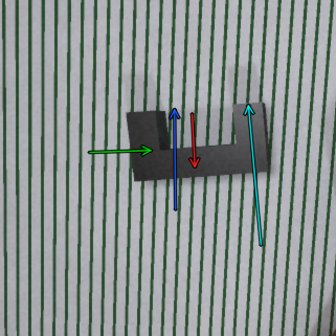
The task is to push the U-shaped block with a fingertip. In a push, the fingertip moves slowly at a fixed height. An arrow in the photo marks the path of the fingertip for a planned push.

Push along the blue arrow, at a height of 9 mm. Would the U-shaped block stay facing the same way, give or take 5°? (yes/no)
no
